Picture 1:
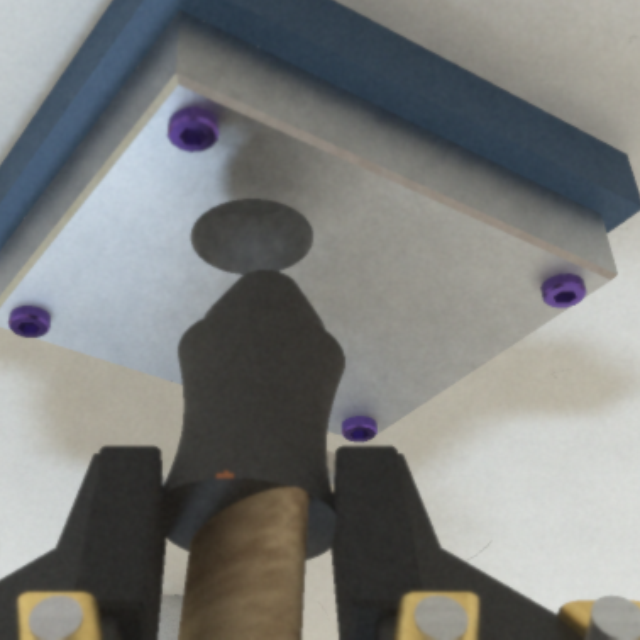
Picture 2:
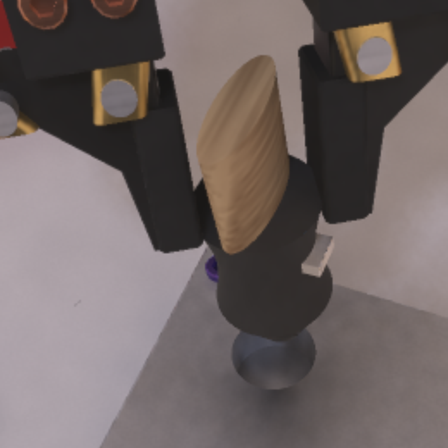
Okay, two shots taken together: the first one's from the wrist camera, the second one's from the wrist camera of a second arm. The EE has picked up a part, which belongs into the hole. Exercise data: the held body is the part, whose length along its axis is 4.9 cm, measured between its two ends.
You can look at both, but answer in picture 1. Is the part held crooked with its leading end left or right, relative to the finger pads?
Right
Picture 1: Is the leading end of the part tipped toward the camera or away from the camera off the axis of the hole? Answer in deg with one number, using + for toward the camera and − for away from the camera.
-3
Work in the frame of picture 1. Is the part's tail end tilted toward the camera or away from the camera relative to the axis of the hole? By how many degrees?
Toward, 3 degrees
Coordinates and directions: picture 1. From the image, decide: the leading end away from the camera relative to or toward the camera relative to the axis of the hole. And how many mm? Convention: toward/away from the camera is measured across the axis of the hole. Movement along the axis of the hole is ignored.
Toward, 0.4 mm
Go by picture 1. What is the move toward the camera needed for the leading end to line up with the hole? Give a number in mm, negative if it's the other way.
-0.4
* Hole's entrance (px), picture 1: (252, 238)
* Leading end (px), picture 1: (267, 289)
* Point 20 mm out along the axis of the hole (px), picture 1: (252, 369)
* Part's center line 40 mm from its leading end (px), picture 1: (239, 601)
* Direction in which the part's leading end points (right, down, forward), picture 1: [0.08, -0.73, 0.68]
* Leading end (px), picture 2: (281, 323)
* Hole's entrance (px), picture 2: (273, 352)
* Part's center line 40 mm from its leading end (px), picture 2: (247, 159)
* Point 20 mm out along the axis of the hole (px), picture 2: (269, 290)
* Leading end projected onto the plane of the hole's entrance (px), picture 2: (282, 348)
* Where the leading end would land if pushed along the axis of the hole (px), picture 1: (266, 236)
